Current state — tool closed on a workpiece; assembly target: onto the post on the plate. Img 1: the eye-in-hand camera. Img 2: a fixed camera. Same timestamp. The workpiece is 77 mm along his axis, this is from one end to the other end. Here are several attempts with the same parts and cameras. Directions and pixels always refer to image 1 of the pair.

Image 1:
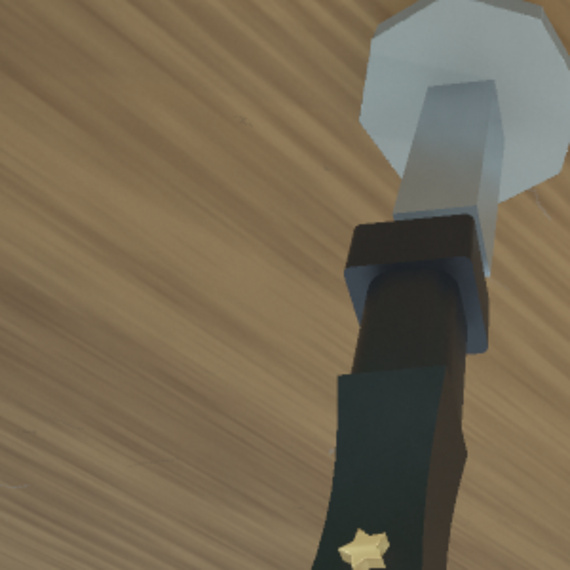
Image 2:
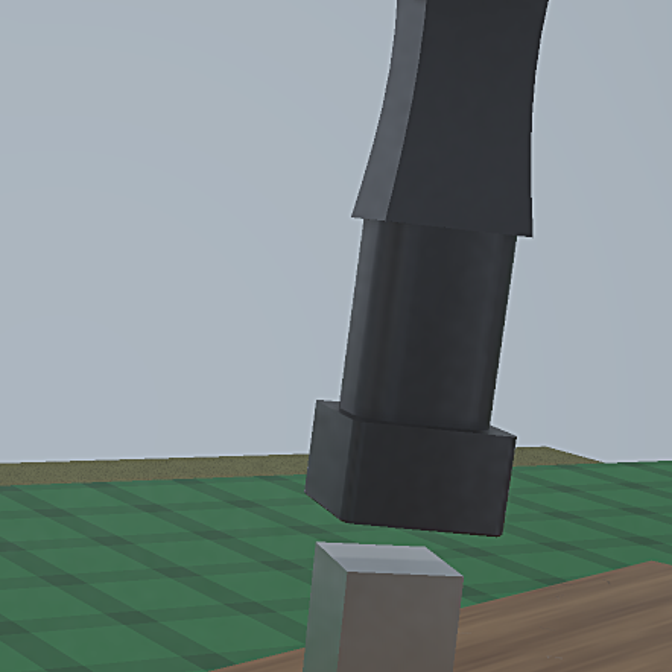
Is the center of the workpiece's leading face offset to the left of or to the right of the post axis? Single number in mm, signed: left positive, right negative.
2

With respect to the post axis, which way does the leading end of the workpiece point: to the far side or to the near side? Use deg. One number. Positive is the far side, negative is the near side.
-1.5

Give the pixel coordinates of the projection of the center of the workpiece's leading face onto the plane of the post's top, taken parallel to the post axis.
(428,247)

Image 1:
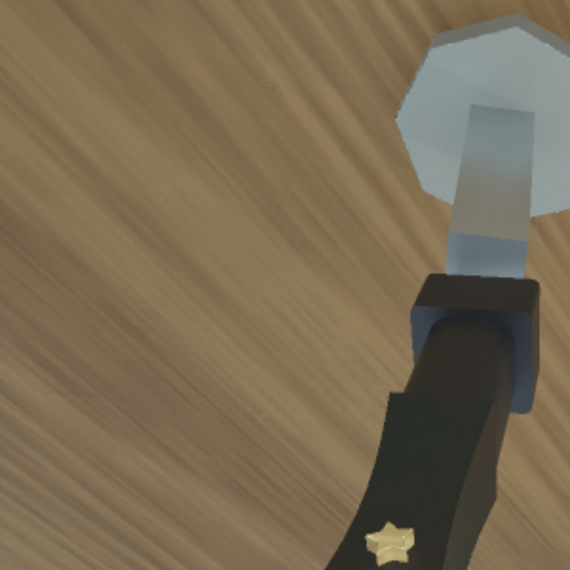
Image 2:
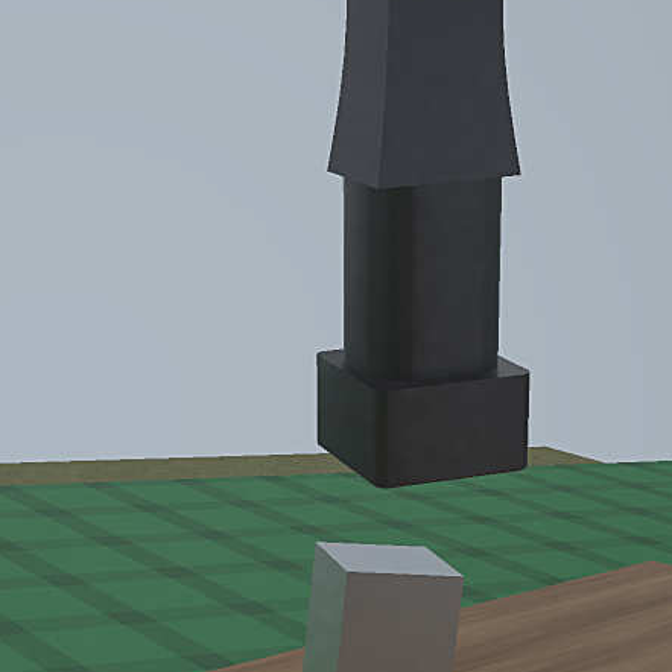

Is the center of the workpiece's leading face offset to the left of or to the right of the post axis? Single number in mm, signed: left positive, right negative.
-1

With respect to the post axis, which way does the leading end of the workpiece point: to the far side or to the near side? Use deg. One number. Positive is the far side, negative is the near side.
8.0

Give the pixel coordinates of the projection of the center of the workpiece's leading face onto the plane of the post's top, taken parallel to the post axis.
(488,282)
